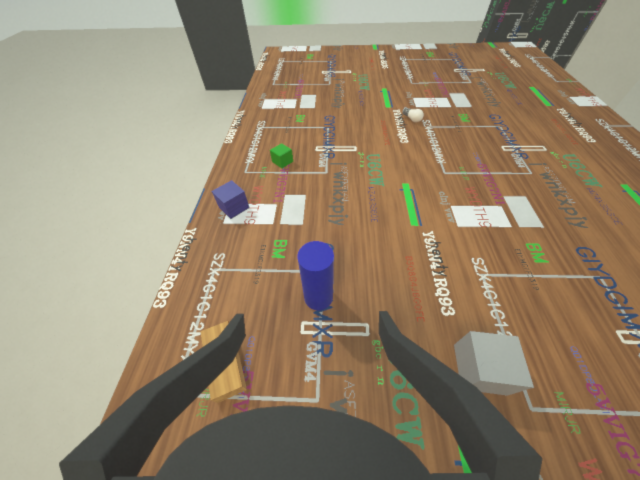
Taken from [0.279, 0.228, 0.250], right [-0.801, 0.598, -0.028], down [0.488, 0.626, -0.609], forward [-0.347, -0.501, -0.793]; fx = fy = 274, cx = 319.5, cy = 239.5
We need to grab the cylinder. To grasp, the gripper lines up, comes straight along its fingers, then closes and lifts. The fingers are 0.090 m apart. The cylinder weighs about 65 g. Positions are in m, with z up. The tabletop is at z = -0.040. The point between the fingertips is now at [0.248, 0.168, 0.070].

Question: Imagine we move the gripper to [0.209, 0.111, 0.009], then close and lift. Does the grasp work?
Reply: Yes.

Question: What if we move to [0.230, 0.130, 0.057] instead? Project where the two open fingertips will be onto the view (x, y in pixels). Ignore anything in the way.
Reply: [246, 282] and [359, 279]

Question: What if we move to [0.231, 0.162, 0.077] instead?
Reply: [260, 299] and [392, 297]
